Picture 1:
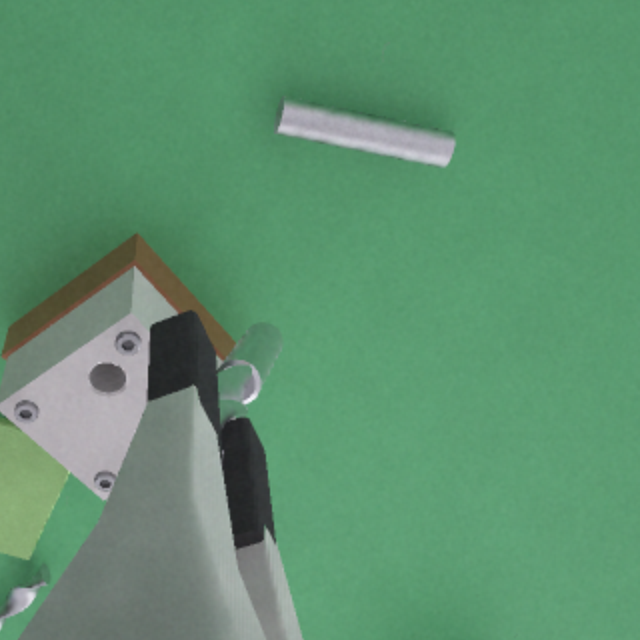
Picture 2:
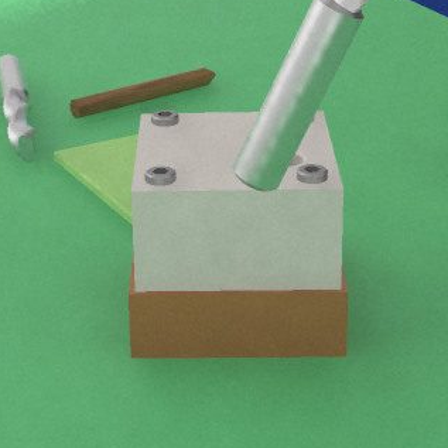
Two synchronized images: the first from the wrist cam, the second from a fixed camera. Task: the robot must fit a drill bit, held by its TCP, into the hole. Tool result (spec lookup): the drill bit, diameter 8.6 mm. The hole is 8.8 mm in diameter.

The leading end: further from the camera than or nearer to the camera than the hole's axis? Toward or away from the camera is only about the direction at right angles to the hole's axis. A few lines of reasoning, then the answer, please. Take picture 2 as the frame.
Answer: Picture 2: leading end at (253, 180), hole at (281, 157)
Picture 1: leading end at (263, 340), hole at (107, 379)
Let g be the gap along the axis, d the offset away from picture 2's camera, and s the offset to the right in picture 2
s ≈ -5.1 mm
In picture 2 it looks -4.1 mm out along the axis: 0.93 g + 0.37 d = -4.1
In picture 1 it looks 32.6 mm across the axis (right is positive): -0.73 d - 0.68 s = 32.6
Solving: g = 11.5 mm, d = -39.9 mm
So: Nearer

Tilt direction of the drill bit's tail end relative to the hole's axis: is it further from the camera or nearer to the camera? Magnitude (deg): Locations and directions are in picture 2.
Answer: 1 degree nearer
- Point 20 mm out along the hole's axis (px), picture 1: (102, 433)
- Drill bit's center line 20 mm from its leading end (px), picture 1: (249, 363)
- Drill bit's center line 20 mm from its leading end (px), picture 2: (303, 79)
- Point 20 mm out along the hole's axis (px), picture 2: (282, 62)
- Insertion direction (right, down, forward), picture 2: [0.03, 0.94, 0.35]
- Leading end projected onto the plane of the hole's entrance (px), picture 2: (253, 242)
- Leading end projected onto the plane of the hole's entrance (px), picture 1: (259, 312)

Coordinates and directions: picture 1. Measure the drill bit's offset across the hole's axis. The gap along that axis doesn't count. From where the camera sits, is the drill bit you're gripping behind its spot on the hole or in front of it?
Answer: In front

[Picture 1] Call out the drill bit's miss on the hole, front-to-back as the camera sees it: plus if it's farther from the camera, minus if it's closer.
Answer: -18.5 mm
